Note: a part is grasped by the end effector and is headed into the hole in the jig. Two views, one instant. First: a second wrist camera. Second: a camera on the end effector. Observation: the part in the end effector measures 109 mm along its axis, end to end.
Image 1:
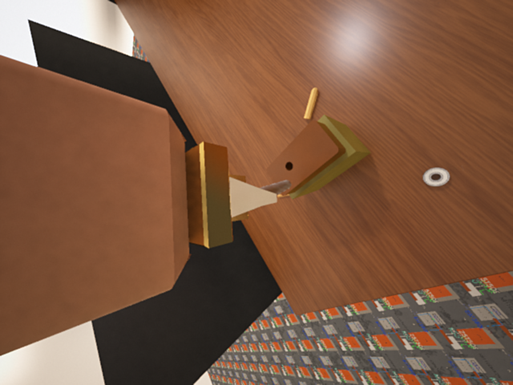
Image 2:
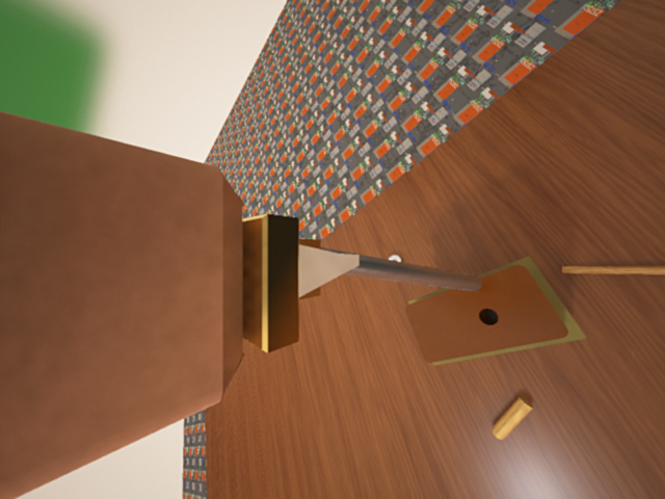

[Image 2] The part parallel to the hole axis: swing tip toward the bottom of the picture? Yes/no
No
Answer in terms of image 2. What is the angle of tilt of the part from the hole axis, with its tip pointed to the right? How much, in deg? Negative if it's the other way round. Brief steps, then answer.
Tip at (473, 283)
50 mm back along its center line: (415, 274)
If it were straight, that would be at (450, 278)
The difference has a component of 36.2 px to the left
At about 2.01 px/mm, that's 36.2 / 2.01 = 18.0 mm
Its tail end leans asin(18.0 / 50) = 21° that way, so its tip points to the right
Answer: 21
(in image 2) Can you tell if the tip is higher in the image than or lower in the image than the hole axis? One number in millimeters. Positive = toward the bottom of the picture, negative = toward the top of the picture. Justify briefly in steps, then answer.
Tip at (473, 283), hole at (488, 316)
Gap along the axis ≈ 21.0 mm
Pushed straight in, it lands at (479, 284)
Its miss has a component of 32.8 px toward the top of the picture
Scale that way ≈ 1.49 px/mm
Offset = 32.8 / 1.49 = 22.0 mm
Answer: -22.0
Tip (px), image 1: (286, 184)
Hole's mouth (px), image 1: (289, 166)
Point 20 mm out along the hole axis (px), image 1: (280, 166)
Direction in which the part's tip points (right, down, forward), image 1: [0.35, -0.13, 0.93]
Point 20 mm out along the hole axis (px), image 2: (482, 318)
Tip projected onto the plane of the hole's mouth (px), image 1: (295, 182)
